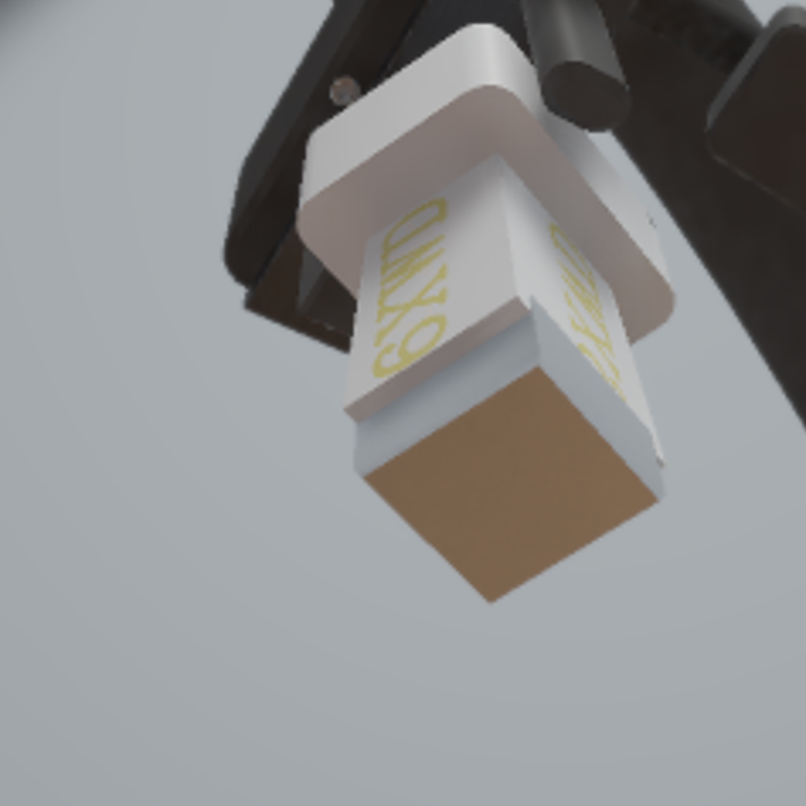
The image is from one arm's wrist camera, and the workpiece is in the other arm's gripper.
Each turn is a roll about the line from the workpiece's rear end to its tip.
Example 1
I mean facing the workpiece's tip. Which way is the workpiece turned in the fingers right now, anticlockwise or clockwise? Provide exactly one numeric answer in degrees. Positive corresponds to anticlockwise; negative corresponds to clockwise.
-23
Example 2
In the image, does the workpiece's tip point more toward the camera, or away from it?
toward
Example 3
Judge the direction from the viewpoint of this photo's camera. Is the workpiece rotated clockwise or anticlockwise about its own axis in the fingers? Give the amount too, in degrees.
clockwise, 23 deg
